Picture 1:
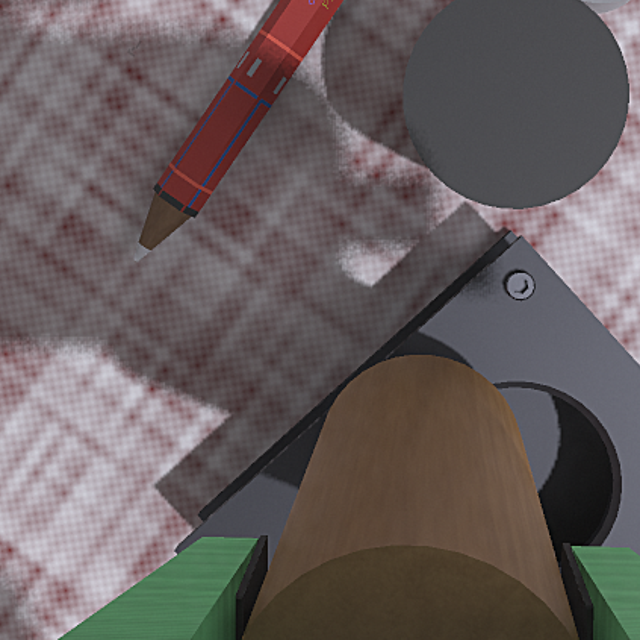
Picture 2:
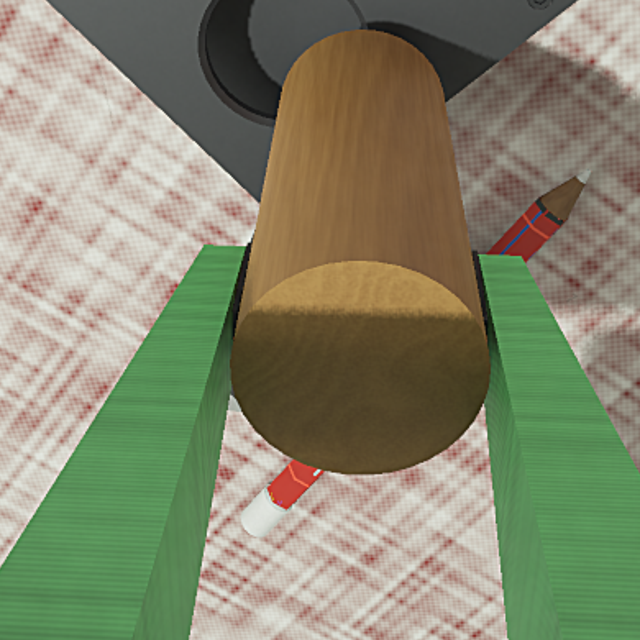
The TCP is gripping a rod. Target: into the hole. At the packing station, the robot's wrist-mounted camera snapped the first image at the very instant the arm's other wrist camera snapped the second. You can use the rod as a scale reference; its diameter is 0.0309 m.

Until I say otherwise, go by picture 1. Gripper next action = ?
Tilt the rod's rear end 2° toward the top of the picture, pivoting on its tip. Move the rod 15.5 mm to the right and 7.2 mm toward the bottom of the picture. Then guide it straight in.
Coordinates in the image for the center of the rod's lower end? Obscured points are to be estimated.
(420, 454)
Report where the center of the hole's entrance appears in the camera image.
(516, 485)
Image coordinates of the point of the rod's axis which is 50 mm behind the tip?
(415, 576)
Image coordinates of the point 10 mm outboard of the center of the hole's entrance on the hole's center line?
(521, 501)
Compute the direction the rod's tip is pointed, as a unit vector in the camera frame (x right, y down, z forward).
[0.07, -0.12, 0.99]
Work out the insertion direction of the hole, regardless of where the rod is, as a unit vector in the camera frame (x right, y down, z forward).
[0.05, -0.08, 1.00]
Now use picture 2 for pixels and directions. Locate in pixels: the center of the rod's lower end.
(362, 108)
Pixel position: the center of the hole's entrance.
(284, 50)
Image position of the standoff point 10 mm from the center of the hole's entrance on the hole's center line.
(279, 70)
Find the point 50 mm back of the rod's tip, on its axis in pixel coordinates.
(361, 237)
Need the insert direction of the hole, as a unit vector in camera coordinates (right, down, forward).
[0.05, -0.47, 0.88]
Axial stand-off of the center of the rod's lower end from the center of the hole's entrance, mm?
10.5 mm
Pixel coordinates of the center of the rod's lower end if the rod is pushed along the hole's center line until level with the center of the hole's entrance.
(363, 86)
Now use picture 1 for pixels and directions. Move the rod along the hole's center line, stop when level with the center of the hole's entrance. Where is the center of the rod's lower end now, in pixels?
(420, 439)
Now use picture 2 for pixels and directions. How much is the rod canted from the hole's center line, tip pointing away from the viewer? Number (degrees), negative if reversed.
3
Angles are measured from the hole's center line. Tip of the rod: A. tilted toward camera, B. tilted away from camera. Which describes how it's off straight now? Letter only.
B
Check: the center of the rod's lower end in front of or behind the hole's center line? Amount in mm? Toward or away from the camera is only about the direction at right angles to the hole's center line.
behind, 5.3 mm
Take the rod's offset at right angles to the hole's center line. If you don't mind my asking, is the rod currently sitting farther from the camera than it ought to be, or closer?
farther
